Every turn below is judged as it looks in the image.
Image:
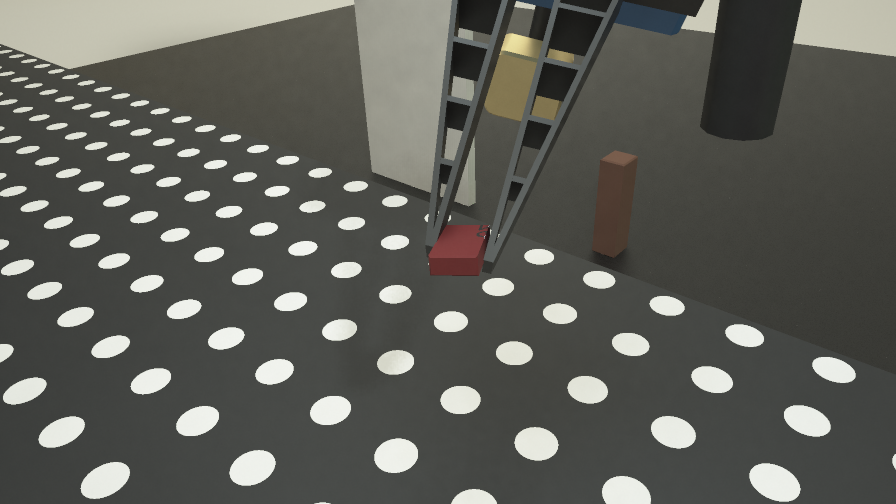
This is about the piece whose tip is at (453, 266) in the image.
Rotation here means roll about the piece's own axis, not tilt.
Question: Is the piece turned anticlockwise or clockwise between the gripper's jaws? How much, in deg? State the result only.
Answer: Anticlockwise, 15.6 deg
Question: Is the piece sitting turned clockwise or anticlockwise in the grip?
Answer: Anticlockwise
